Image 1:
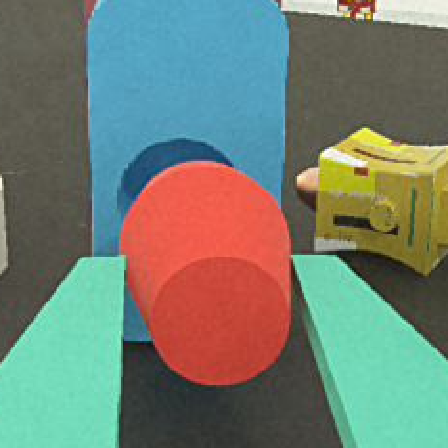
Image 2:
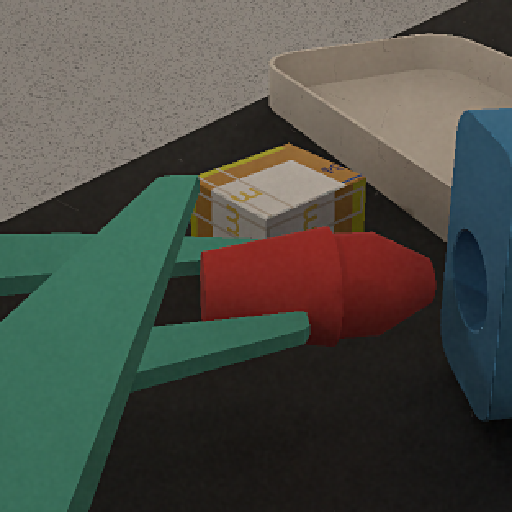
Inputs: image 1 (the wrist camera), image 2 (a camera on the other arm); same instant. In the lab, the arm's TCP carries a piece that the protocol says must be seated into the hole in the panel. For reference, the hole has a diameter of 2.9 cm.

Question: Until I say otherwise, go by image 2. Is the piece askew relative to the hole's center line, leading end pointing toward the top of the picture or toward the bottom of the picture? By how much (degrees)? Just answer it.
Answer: Down, 1°
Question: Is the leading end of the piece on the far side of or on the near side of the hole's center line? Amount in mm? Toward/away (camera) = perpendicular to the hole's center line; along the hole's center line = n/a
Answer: Near side, 4.0 mm
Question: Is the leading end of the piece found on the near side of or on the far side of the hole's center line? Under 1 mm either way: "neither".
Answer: Near side
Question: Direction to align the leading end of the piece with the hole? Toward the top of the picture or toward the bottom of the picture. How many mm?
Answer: Down, 1.1 mm
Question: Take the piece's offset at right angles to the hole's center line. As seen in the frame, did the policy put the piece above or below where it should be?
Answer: Above
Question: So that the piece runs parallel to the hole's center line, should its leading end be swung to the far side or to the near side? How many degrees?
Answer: Near side, 2°
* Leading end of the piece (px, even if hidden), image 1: (194, 206)
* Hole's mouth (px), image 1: (180, 200)
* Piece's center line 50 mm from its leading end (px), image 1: (213, 290)
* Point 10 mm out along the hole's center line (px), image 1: (181, 214)
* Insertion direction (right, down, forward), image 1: [0.01, -0.33, 0.94]
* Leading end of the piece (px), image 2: (428, 280)
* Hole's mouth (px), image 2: (468, 280)
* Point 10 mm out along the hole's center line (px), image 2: (435, 283)
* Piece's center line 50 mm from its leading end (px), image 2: (252, 290)
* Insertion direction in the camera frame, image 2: [0.98, -0.05, 0.18]
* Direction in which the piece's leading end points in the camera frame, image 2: [0.98, -0.02, 0.22]
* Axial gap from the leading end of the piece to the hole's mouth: 13.4 mm
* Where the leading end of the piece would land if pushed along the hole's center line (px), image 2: (473, 276)
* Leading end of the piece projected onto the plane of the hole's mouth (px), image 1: (192, 187)
